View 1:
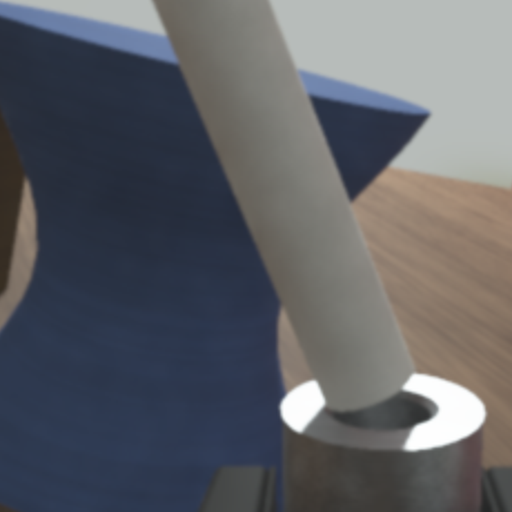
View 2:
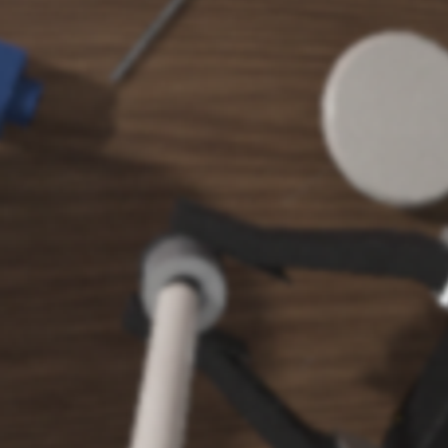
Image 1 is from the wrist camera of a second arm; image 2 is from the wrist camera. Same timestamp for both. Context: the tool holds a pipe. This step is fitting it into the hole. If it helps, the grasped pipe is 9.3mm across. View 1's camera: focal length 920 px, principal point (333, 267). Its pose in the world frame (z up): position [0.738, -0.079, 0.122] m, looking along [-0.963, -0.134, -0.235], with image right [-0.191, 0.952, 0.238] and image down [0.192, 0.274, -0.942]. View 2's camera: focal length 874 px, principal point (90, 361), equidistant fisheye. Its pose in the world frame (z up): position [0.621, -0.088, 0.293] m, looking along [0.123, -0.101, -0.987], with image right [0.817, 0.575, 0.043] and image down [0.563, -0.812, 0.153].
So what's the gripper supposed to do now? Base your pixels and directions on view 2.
Swing the pipe's rear end 9.0 deg right and 19.6 deg to the near side, pivoting on its tip. Shift the pipe 1.5 mm right and 0.5 mm to the near side. Then guide it straight in.
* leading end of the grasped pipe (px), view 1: (369, 385)
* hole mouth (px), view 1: (382, 407)
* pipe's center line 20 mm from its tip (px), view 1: (290, 193)
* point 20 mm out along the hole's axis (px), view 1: (385, 199)
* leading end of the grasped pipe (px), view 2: (178, 300)
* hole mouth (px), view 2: (184, 295)
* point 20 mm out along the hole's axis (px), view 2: (188, 322)
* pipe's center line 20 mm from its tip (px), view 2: (170, 357)
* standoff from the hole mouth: 1.9 mm
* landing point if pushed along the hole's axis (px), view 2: (178, 298)
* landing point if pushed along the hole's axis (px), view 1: (369, 403)

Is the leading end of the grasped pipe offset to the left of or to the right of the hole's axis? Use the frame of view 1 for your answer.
left

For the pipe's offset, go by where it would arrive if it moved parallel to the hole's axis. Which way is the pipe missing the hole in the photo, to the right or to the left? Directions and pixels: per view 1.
It's missing it to the left.
